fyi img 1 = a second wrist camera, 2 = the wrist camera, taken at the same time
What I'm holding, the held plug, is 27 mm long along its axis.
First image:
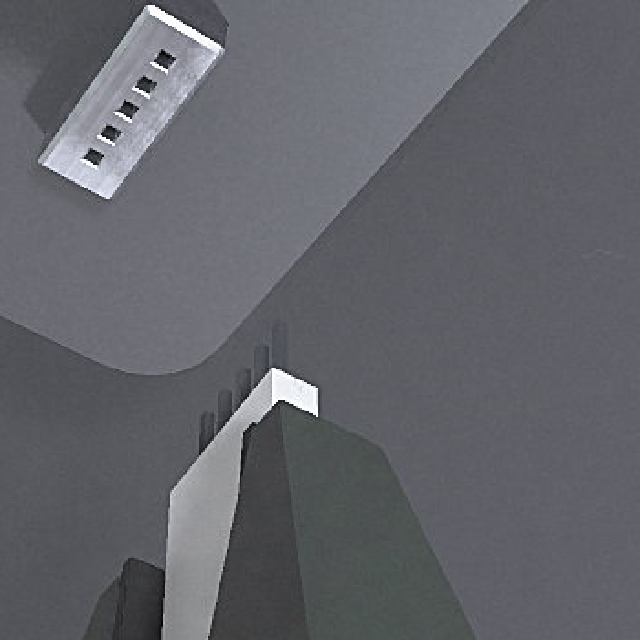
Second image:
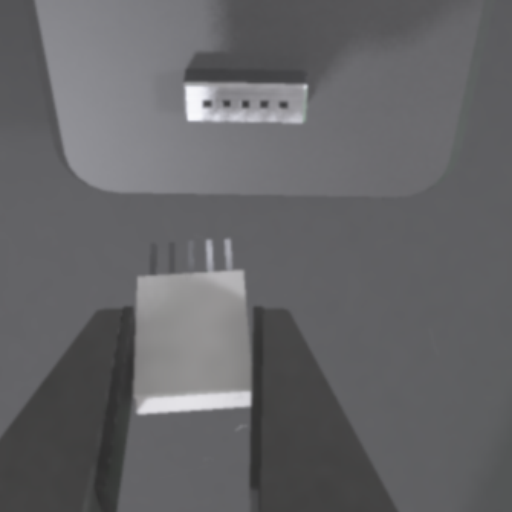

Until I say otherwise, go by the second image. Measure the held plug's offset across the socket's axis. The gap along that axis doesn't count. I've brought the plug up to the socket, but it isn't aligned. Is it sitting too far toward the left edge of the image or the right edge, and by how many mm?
The left edge, 6.0 mm
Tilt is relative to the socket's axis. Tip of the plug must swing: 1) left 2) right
2
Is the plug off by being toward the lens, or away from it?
Away from the lens, 15.5 mm.
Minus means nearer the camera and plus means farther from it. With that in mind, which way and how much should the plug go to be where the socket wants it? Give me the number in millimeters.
-15.5 mm
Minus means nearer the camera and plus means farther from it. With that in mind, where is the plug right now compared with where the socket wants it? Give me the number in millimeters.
+15.5 mm
